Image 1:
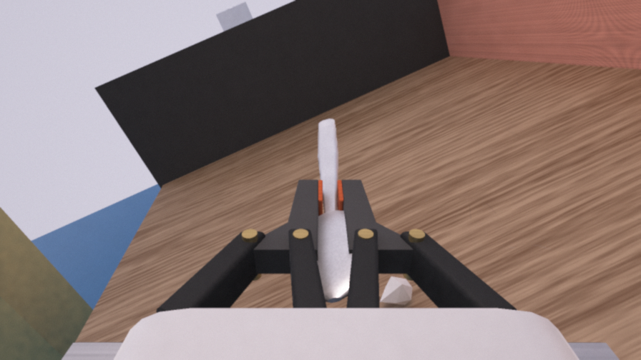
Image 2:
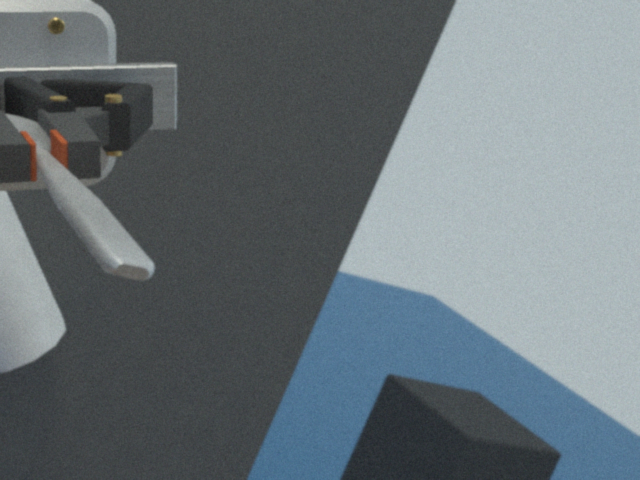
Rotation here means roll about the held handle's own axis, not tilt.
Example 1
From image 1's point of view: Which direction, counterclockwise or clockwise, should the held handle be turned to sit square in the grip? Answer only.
clockwise

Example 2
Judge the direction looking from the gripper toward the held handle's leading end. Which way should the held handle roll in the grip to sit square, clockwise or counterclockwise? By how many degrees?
clockwise, 16°

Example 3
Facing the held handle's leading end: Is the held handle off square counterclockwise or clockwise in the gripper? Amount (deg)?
clockwise, 16°
